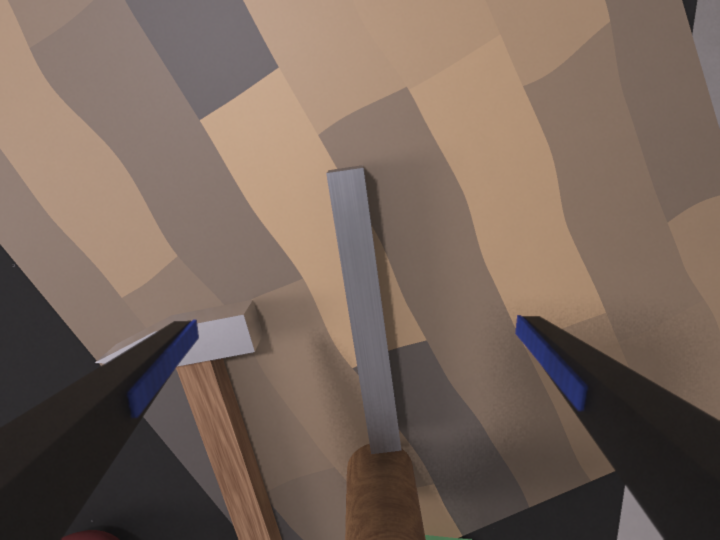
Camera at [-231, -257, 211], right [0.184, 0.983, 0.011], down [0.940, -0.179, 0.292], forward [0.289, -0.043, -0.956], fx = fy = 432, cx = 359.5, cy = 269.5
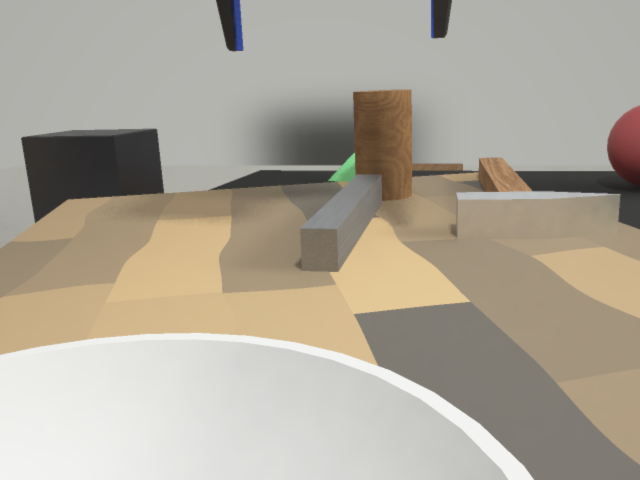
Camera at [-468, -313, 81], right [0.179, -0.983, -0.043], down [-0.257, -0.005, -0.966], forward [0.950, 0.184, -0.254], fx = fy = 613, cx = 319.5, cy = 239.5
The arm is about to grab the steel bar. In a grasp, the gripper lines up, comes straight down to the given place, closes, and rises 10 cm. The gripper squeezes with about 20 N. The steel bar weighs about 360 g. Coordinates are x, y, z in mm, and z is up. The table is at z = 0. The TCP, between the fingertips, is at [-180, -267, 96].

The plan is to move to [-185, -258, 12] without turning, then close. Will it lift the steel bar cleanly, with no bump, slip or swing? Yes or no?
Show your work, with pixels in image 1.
Open fingertips: [275, 240] and [470, 237]
Their height above the table: 12 mm
Way in: clear.
The fingers overlap it by 7 mm from their tips.
Width at the pads: 16 mm
Once gripped, the pads press on it head-on.
Weight: about 360 g
Center of mass: [367, 318], 42 mm horizontally from the middle of where it's gripped
The pads can hold that.
Answer: Yes
